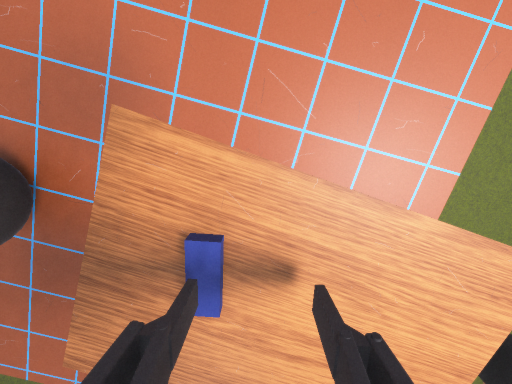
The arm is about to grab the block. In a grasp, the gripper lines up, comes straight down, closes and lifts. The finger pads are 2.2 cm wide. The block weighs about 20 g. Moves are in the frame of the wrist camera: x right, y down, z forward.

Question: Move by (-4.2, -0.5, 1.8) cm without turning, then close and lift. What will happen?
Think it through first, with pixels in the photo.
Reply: Open fingertips: (150, 275) and (253, 280)
Their height above the table: 0.8 cm
Way in: clear.
The fingers overlap it by 0.5 cm from their tips.
Width at the pads: 2.5 cm
Once gripped, the pads press on it head-on.
Weight: about 20 g
Center of mass: (204, 275), 0.1 cm horizontally from the middle of where it's gripped
The pads can hold that.
Answer: It's held firmly, and lifts cleanly.

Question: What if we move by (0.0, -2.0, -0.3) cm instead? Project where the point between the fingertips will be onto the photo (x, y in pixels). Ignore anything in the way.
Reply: (255, 268)
